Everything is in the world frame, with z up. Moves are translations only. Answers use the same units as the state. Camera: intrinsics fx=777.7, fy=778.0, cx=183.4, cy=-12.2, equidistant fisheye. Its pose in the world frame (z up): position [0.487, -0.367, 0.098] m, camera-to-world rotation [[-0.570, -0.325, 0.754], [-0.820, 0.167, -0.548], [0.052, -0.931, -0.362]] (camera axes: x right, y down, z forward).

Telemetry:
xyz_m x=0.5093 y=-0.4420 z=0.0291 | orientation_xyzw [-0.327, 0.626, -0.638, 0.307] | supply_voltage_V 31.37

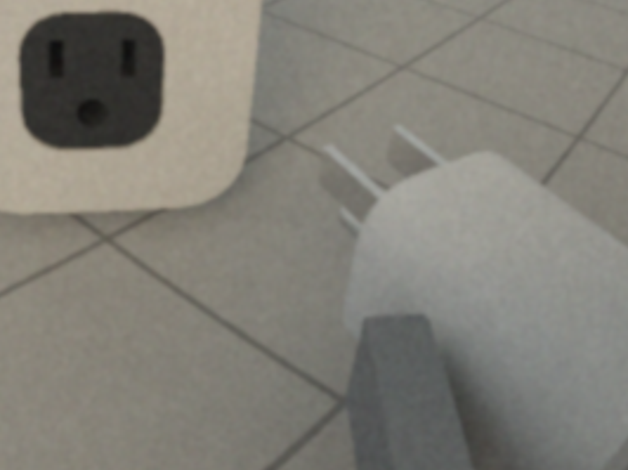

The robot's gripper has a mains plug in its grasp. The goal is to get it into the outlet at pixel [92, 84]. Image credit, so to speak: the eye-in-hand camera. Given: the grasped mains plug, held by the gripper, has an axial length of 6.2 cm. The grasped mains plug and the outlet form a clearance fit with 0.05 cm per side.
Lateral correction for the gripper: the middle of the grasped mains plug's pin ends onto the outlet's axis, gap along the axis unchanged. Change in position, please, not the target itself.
x=0.0162 y=0.0340 z=0.0010
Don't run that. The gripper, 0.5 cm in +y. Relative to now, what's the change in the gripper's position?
x=0.0000 y=0.0050 z=0.0000
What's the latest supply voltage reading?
31.37 V
